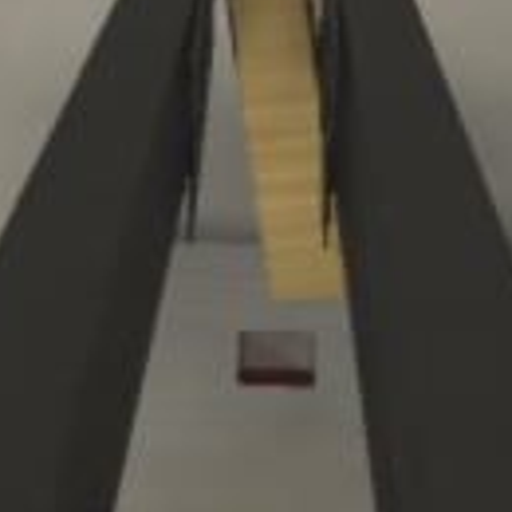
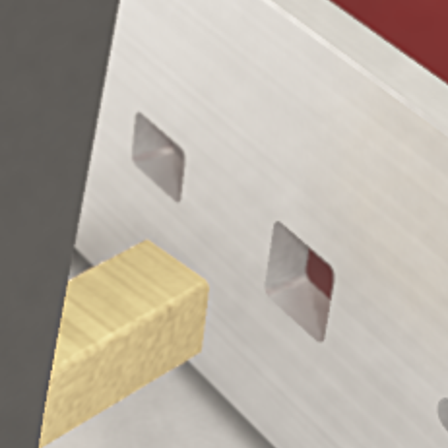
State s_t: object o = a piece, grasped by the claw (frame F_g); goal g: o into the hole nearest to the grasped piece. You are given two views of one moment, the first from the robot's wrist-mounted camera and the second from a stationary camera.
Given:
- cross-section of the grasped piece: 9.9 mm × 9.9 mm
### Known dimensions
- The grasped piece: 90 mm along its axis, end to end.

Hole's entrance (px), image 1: [277, 358]
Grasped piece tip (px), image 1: [307, 272]
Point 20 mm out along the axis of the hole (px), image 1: [284, 230]
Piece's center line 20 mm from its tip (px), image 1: [289, 138]
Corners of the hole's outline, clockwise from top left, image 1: [238, 329], [317, 332], [318, 388], [235, 385]
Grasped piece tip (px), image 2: [172, 296]
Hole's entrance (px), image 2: [298, 281]
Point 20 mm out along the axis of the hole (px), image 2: [149, 340]
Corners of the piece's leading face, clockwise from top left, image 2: [143, 236], [210, 282], [201, 356], [136, 308]
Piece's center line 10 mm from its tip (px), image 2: [103, 335]
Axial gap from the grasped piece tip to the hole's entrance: 15 mm
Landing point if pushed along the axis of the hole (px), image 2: [281, 254]
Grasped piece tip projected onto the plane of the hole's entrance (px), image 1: [302, 367]
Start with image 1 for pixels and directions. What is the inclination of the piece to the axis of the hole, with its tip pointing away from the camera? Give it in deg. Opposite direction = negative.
0
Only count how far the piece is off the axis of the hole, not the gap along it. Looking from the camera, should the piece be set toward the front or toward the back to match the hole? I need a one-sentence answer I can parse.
It should be set toward the back.
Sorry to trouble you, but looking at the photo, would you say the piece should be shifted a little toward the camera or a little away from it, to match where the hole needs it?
away
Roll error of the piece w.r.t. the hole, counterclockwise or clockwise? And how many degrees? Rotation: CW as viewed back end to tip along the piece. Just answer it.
0 deg
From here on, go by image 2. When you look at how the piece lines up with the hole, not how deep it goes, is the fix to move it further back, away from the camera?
No
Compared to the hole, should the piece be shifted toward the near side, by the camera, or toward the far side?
Toward the near side, 1 mm.
